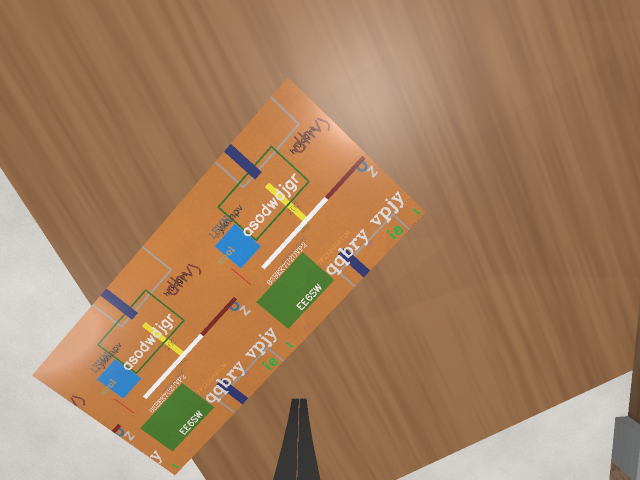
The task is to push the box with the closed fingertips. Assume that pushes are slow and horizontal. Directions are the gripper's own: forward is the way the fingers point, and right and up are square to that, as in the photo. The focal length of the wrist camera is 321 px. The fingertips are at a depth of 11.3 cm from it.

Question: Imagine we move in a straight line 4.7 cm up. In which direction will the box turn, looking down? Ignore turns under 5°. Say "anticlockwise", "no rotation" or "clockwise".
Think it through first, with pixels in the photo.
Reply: The push goes from (299, 405) to (303, 274).
In the photo, it goes mostly up.
The center of mass is at (241, 274). Projected to the push's height, it's at (231, 287).
The push's line passes right of the center of mass.
Pushing up, right of the center of mass, turns it counterclockwise.
Answer: anticlockwise
